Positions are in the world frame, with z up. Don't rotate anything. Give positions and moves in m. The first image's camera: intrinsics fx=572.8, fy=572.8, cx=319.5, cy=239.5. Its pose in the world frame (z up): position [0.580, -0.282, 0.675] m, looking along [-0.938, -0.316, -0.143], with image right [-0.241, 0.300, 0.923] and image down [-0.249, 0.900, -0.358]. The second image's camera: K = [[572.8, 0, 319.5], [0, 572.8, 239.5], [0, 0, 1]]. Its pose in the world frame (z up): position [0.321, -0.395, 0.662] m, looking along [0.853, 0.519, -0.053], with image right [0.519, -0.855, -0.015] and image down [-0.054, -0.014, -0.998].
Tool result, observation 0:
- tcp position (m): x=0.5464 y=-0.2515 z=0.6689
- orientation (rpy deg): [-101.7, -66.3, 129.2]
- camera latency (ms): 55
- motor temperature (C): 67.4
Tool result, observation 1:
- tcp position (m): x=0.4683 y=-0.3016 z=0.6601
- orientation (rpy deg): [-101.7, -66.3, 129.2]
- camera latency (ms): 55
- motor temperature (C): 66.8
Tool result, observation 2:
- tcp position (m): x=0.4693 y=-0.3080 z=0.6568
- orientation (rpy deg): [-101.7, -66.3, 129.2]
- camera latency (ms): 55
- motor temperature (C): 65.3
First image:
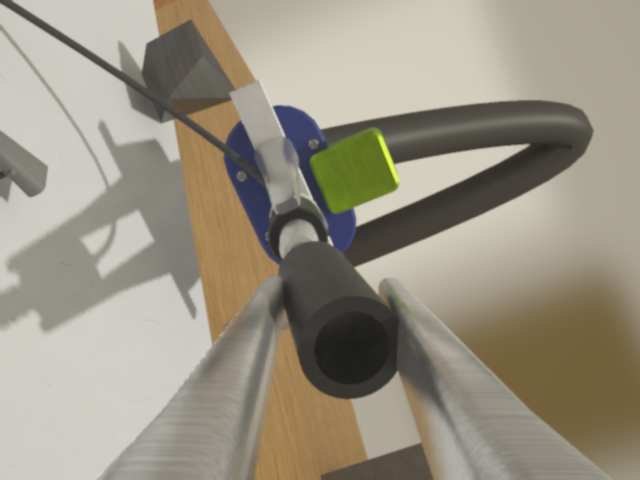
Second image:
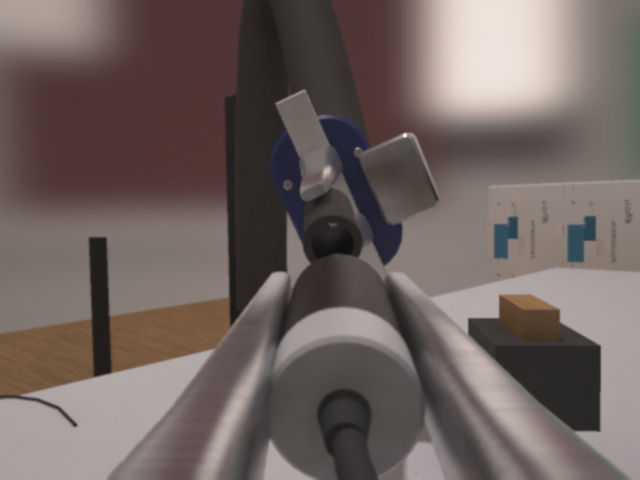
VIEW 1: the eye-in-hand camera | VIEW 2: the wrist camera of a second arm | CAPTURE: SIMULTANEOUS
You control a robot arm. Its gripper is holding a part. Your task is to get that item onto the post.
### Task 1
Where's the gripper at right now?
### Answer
x=0.4693 y=-0.3080 z=0.6568
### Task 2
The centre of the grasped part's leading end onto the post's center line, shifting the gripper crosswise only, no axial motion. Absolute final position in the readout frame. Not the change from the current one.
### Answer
x=0.4701 y=-0.3089 z=0.6549
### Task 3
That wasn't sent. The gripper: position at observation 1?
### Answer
x=0.4683 y=-0.3016 z=0.6601
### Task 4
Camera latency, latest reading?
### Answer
55 ms
